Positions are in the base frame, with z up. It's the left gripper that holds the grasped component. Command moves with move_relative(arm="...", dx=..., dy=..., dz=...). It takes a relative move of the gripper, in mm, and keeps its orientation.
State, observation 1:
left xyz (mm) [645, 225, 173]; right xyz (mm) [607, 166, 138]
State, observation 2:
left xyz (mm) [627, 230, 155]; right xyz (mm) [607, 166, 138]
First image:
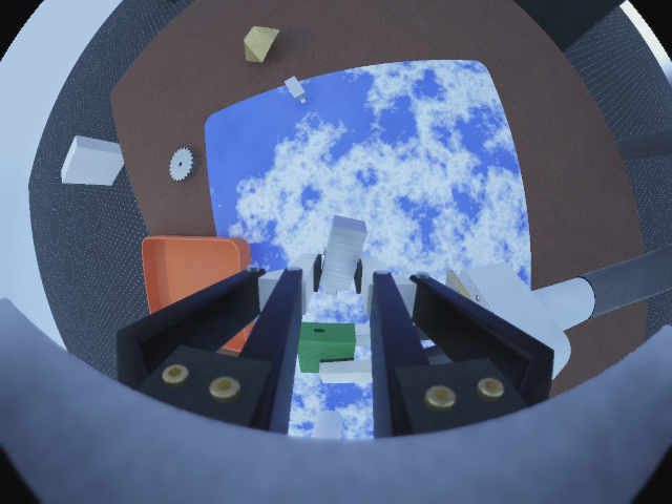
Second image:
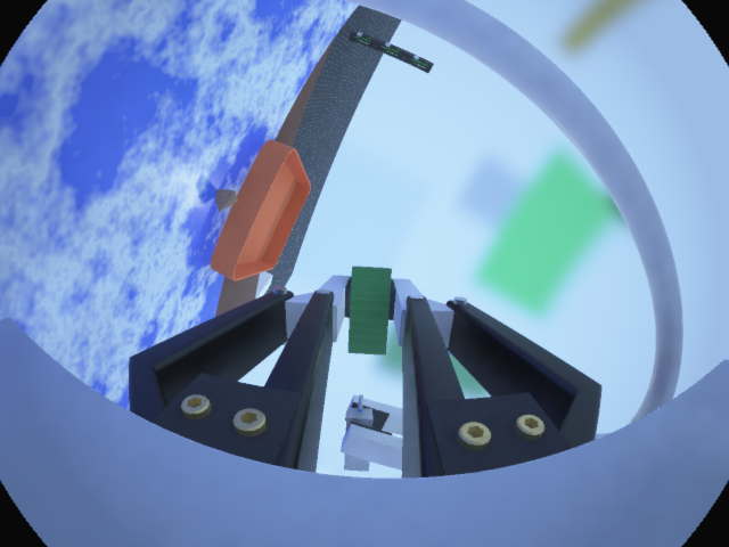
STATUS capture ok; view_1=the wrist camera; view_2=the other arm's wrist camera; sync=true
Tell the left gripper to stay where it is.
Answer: move_relative(arm="left", dx=0, dy=0, dz=0)
